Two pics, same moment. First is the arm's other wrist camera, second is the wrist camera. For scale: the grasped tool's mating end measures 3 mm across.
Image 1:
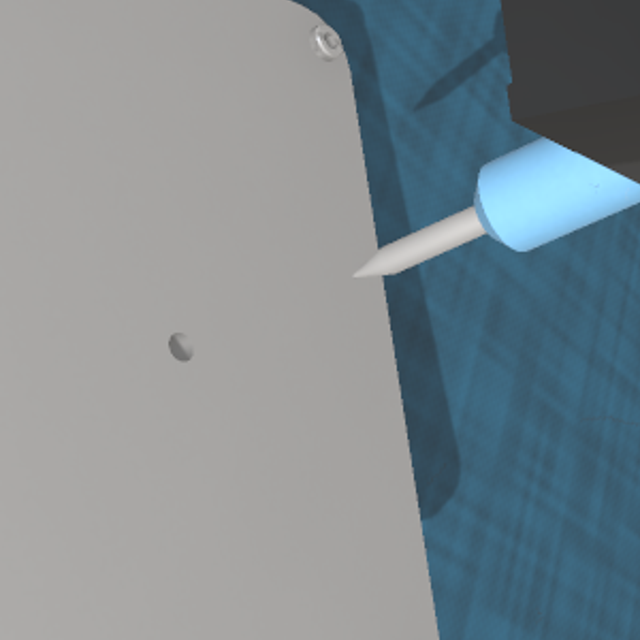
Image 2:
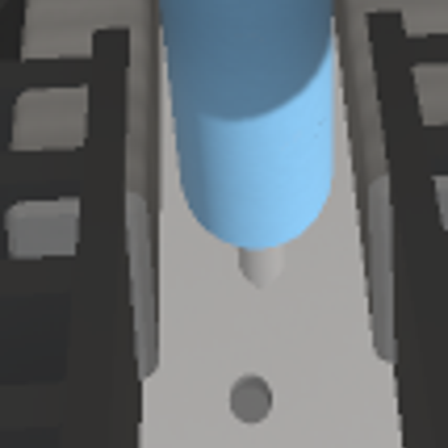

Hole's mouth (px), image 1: [181, 347]
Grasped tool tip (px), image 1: [354, 275]
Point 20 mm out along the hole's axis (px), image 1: [319, 289]
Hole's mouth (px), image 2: [250, 398]
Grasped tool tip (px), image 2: [262, 286]
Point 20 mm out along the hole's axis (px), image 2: [258, 309]
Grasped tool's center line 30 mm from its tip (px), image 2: [251, 84]
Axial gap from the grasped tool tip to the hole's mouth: 24.7 mm
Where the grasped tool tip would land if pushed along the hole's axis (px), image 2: [252, 398]
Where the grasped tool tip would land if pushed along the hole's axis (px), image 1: [181, 348]

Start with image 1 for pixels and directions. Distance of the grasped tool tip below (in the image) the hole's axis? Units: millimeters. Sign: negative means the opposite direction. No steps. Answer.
+0.1

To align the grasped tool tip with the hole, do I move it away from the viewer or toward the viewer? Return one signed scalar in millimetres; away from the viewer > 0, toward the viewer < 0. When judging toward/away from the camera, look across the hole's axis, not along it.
+0.1

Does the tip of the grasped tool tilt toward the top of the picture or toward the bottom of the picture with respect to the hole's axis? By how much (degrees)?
Down, 1 degree

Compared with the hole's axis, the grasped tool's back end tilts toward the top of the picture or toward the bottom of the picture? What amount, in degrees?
Up, 1 degree

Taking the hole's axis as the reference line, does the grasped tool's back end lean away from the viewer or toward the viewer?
Away
